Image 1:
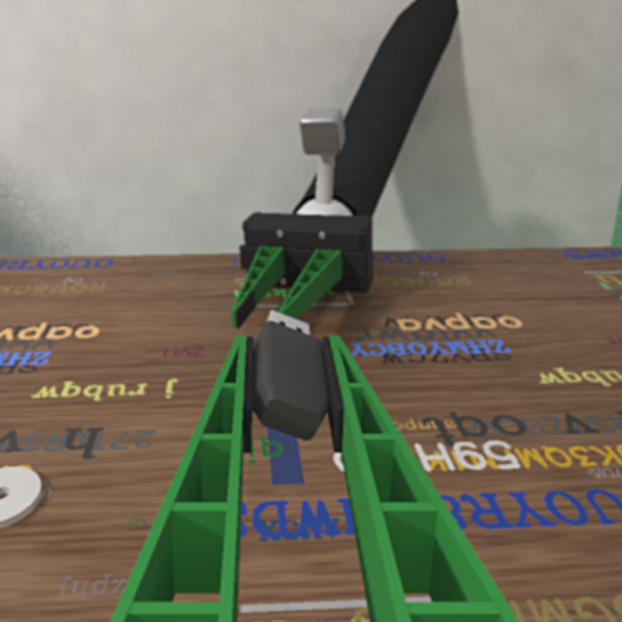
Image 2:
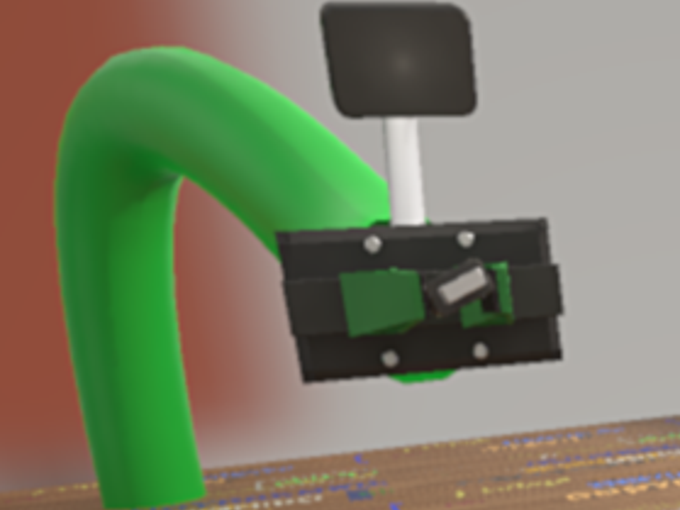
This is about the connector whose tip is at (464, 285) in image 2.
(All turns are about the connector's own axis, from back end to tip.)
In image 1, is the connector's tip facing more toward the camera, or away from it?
Away

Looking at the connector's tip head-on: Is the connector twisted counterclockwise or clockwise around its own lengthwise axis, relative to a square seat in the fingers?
Counterclockwise

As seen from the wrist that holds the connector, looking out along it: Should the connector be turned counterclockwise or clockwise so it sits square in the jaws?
Counterclockwise

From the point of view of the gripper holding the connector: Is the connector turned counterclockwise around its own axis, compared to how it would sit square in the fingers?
No
